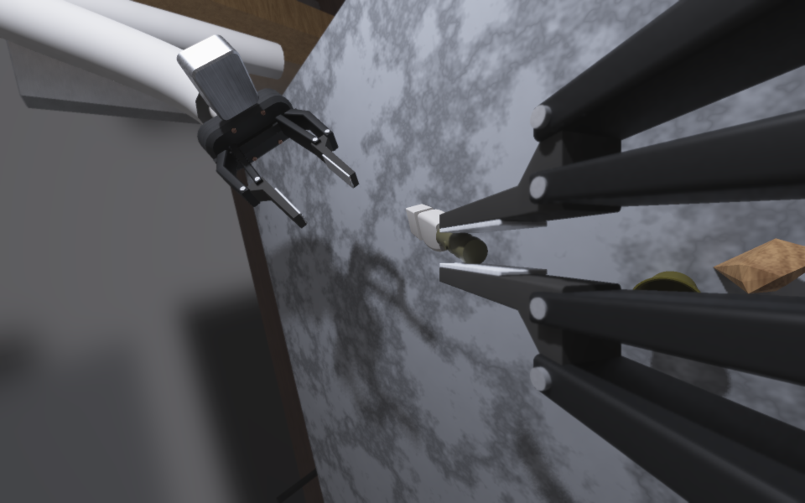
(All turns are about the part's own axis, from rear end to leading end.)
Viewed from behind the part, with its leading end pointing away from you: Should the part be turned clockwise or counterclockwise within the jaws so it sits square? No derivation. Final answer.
Clockwise

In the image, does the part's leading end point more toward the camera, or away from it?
Away
